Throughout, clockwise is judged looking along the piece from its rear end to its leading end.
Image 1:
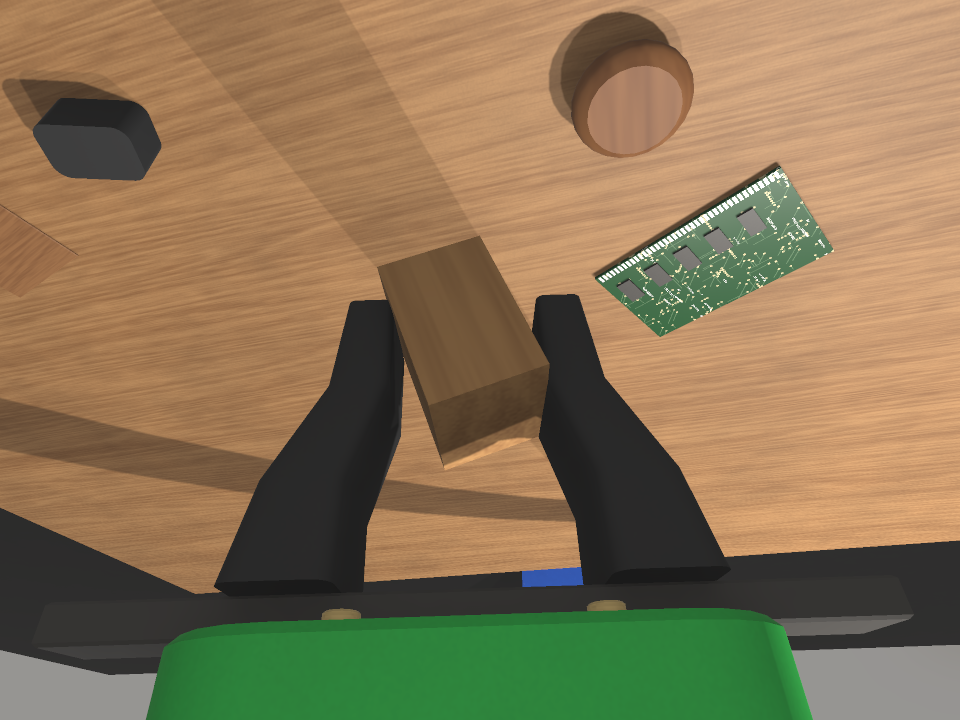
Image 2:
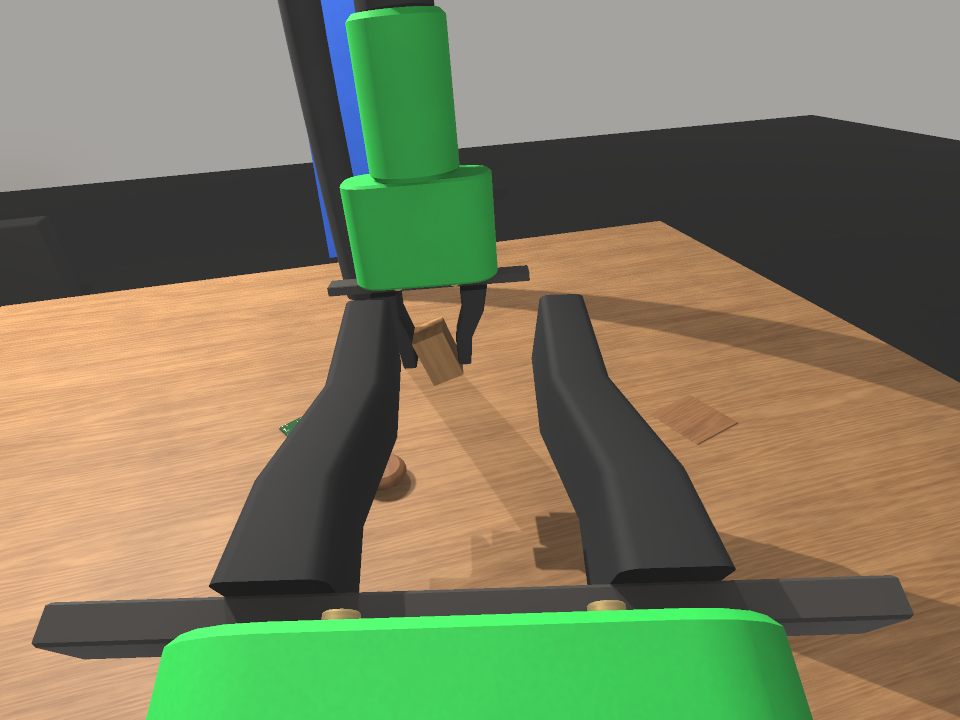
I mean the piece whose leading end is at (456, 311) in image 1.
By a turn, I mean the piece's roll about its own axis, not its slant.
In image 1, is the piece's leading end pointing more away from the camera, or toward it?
toward
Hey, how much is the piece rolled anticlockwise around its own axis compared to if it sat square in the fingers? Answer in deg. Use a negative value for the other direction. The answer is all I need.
-18
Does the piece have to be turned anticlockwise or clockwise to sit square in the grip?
anticlockwise
